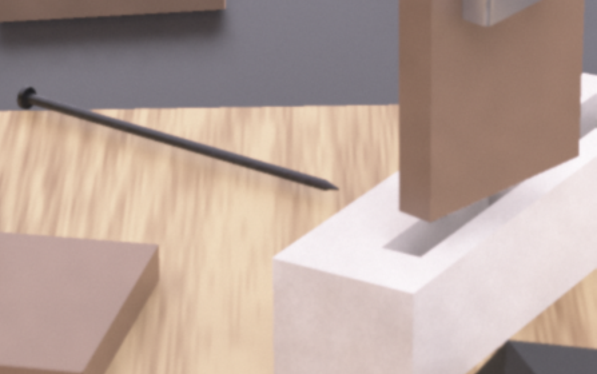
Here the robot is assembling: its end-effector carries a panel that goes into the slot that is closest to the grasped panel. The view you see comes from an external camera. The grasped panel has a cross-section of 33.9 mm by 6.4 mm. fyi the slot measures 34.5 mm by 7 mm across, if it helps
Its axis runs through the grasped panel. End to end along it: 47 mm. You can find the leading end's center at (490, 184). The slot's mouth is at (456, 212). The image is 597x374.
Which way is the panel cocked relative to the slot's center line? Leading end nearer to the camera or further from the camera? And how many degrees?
0.3° nearer
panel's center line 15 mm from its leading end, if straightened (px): (492, 93)
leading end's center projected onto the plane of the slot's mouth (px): (489, 219)
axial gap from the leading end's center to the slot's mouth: 6.0 mm

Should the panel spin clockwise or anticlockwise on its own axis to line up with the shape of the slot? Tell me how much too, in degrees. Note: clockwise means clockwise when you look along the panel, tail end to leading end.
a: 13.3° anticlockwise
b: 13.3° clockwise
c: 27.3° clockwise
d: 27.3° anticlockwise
a
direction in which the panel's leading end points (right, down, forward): [0.07, 0.89, 0.45]

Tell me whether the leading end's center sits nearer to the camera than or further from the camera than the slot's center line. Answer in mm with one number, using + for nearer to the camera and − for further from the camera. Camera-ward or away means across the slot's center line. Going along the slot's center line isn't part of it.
+2.8
